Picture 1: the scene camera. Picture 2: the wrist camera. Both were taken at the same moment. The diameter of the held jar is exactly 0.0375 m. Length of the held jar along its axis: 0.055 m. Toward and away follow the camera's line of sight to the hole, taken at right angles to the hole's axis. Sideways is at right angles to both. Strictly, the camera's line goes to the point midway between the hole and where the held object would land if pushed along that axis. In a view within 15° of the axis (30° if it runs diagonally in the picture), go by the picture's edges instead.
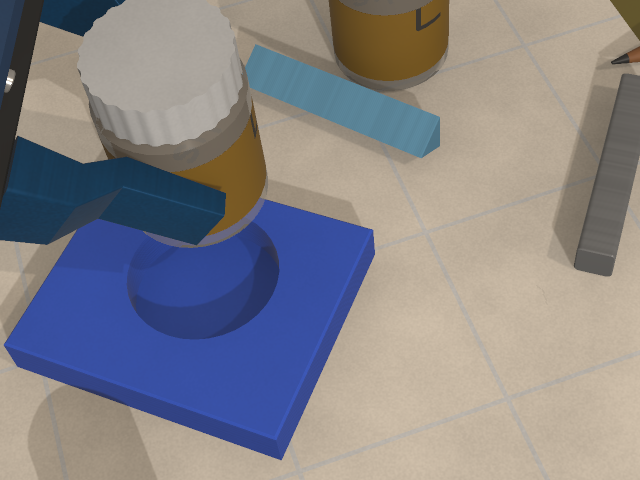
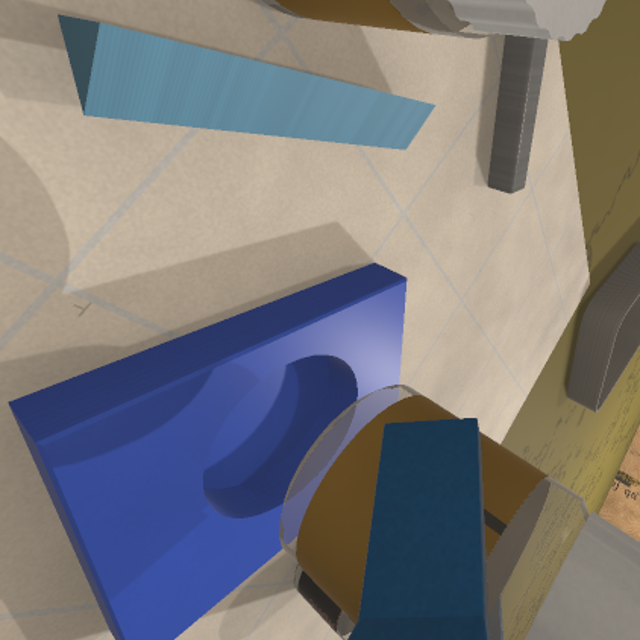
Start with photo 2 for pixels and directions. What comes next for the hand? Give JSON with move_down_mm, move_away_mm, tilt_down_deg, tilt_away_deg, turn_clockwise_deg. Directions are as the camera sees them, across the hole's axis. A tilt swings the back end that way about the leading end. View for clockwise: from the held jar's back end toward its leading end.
{"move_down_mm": 3.5, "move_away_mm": 9.8, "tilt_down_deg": 0, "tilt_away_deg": -3, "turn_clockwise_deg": 0}
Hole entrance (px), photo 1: (202, 272)
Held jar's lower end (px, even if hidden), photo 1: (198, 191)
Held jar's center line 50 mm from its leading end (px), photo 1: (160, 65)
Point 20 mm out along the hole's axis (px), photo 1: (189, 230)
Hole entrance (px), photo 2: (291, 435)
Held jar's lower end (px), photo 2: (352, 462)
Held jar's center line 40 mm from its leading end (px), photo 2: (524, 600)
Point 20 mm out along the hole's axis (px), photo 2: (348, 482)
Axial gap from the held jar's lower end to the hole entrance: 23.2 mm
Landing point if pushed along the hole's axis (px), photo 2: (282, 406)
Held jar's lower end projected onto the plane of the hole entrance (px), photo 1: (212, 242)
